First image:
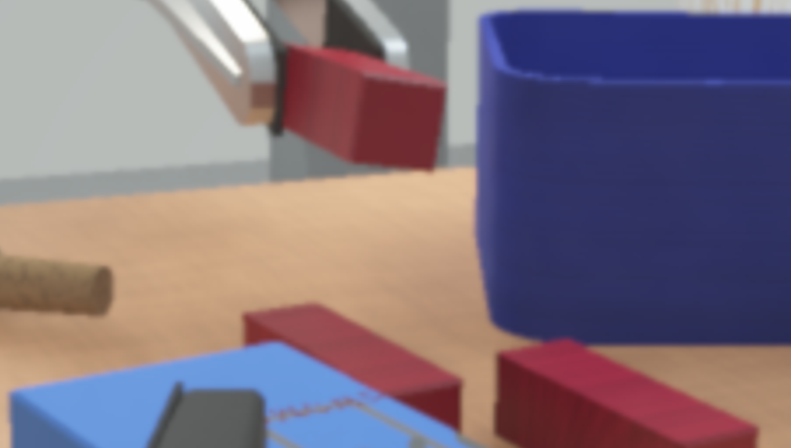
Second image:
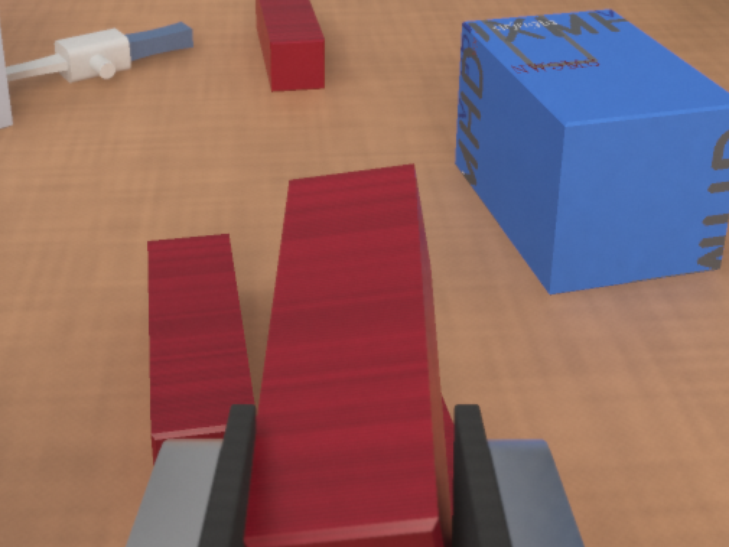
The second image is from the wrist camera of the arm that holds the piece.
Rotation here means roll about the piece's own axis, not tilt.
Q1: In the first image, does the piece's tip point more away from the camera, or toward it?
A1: Toward
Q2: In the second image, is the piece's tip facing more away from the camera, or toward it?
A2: Away
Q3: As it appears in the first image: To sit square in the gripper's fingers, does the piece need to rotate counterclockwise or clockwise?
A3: Counterclockwise
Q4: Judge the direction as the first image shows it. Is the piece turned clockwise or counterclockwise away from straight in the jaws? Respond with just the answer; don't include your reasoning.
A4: Clockwise
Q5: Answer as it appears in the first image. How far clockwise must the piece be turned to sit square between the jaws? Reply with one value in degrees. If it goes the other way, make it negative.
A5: -9
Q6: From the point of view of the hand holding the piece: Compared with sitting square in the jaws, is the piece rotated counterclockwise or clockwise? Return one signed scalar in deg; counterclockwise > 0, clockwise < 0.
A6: 9
